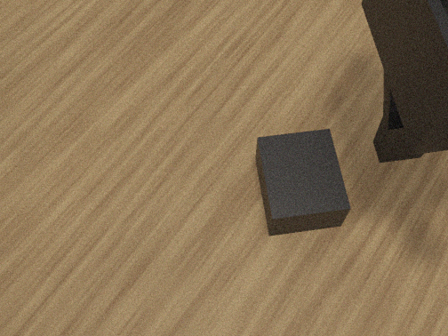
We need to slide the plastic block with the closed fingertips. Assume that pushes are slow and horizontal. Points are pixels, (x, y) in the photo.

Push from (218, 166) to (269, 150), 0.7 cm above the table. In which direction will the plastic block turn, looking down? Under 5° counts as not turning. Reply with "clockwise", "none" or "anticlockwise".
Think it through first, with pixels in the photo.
In the photo, it goes mostly right.
The center of mass is at (299, 182). Projected to the push's height, it's at (298, 186).
The push's line passes above the center of mass.
Pushing right, above the center of mass, turns it clockwise.
Answer: clockwise
